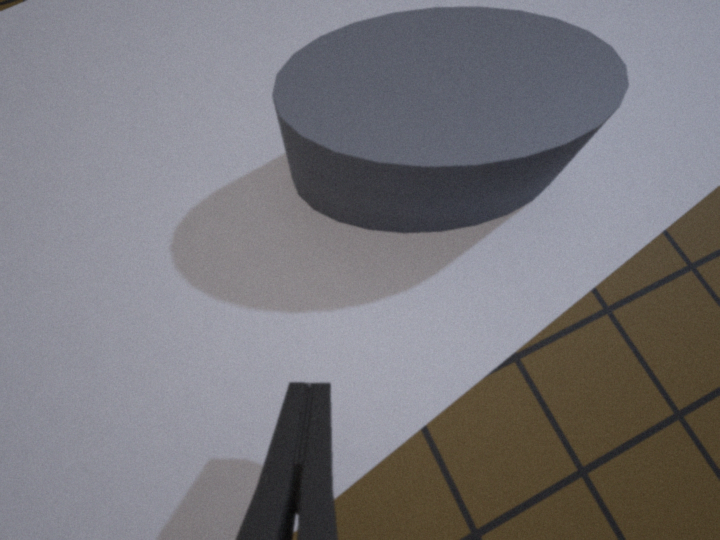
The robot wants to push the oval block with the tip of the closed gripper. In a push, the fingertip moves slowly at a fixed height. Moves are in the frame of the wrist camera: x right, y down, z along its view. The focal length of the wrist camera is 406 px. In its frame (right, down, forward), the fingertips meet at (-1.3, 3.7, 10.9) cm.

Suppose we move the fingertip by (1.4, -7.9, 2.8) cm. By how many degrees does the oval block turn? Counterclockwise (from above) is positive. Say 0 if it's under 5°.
-19

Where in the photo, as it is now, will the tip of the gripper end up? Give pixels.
(360, 144)

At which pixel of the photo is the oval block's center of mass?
(438, 128)

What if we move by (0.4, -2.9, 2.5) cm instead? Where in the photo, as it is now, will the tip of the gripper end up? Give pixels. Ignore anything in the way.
(332, 292)

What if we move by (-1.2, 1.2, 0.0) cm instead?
(264, 451)

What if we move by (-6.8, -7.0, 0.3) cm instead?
(66, 148)

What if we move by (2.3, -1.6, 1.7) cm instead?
(391, 335)

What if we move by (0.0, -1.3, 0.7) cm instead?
(313, 353)

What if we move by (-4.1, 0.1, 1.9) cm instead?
(189, 390)
